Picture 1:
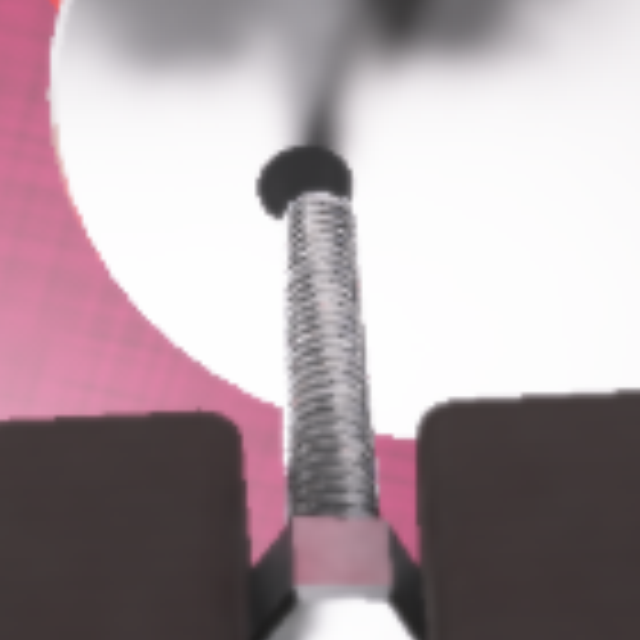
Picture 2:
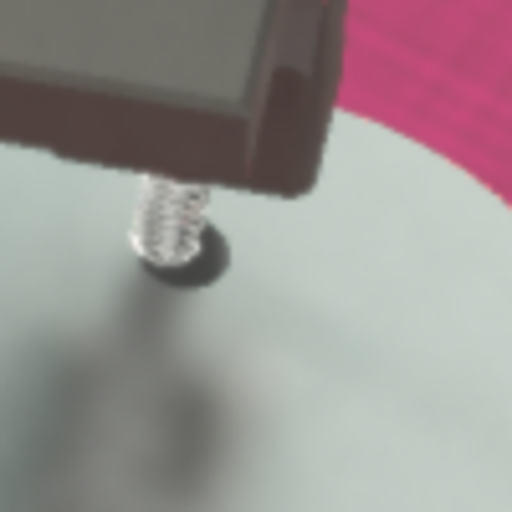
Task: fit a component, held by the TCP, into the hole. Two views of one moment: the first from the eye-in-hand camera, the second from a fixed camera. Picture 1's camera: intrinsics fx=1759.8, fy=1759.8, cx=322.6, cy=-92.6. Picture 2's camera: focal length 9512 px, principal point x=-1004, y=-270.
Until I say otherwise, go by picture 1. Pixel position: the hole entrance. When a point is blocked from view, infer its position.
x=305, y=187
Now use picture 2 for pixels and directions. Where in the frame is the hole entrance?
x=184, y=251
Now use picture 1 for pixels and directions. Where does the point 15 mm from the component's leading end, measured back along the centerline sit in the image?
x=328, y=415
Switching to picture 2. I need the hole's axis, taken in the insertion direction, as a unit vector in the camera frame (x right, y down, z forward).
[-0.03, 0.65, 0.76]
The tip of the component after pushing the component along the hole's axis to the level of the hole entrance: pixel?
x=162, y=255
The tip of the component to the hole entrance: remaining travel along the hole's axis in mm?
1.6 mm
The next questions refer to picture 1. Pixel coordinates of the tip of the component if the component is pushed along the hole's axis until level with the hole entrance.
x=318, y=204
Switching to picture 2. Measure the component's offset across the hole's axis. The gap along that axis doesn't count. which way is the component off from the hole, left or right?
left
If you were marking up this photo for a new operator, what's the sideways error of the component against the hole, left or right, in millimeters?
Left, 1.1 mm
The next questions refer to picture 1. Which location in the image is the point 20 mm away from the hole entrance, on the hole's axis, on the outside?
x=314, y=449
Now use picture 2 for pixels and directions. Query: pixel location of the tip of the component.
x=165, y=238
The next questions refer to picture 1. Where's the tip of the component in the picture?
x=319, y=222
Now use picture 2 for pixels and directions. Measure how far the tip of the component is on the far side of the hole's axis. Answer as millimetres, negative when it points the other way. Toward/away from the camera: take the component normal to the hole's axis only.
-0.6
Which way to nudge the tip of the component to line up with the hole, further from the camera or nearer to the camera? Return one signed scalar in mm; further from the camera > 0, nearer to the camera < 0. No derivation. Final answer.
0.6
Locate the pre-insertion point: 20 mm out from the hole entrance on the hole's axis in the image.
x=230, y=27
